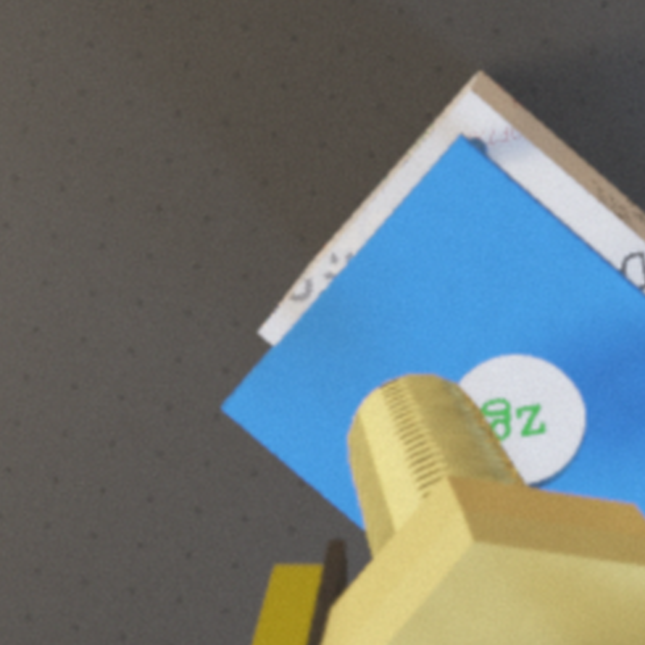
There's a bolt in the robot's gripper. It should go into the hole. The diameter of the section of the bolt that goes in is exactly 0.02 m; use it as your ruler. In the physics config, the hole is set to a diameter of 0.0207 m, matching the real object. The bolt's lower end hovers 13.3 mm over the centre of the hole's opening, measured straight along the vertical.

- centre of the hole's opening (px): (515, 424)
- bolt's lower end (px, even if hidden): (417, 440)
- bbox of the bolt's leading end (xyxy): [352, 376, 481, 504]
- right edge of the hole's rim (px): (585, 424)
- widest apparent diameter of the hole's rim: 140 px
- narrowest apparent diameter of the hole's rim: 136 px
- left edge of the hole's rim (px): (446, 424)
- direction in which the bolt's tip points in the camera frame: [-0.16, -0.06, 0.98]
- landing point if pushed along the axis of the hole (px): (422, 417)
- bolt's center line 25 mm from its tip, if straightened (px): (405, 493)
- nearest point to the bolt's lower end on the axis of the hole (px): (515, 448)
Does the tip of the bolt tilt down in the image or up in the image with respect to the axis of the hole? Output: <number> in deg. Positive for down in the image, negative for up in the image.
+1
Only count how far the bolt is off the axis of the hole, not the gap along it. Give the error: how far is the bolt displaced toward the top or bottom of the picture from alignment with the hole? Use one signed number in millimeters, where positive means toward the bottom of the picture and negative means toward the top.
-1.1 mm
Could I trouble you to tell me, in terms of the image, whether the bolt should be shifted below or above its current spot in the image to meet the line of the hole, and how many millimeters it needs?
Below, 1.1 mm
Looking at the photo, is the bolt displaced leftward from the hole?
Yes
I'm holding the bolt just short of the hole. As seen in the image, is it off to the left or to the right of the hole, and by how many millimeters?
To the left, 13.7 mm
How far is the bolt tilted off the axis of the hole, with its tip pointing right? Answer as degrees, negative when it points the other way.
-9
